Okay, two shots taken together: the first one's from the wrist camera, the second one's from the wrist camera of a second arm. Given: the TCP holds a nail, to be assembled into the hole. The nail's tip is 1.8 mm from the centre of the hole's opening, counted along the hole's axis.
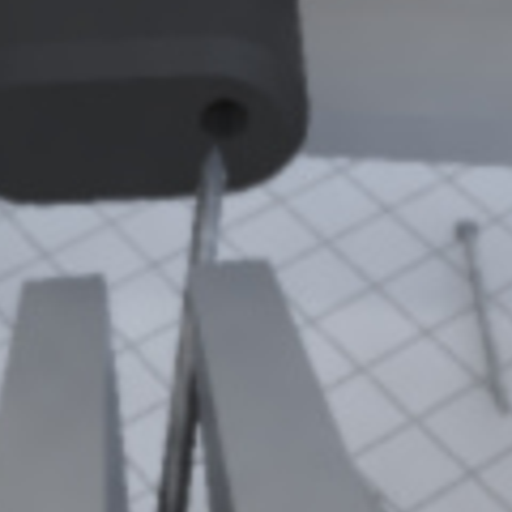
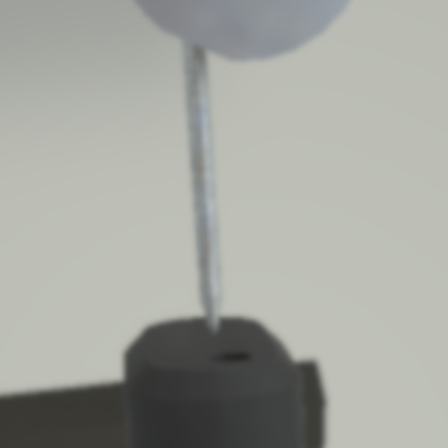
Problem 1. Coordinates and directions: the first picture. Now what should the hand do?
Swing the nail's back end 6° right, pivoting on its tip. Move the nail 0.8 mm right and 1.2 mm closer to the camera. Then slide it straight in.
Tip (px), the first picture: [215, 148]
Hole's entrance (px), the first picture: [224, 119]
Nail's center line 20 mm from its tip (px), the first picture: [192, 344]
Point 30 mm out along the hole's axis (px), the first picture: [238, 423]
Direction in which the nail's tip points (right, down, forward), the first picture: [0.08, -0.65, 0.76]
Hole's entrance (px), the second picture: [230, 357]
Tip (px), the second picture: [213, 334]
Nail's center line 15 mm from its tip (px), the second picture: [200, 145]
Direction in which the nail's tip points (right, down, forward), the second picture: [0.06, 0.98, 0.21]
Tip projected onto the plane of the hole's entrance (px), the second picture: [215, 356]
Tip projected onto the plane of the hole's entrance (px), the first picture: [214, 132]
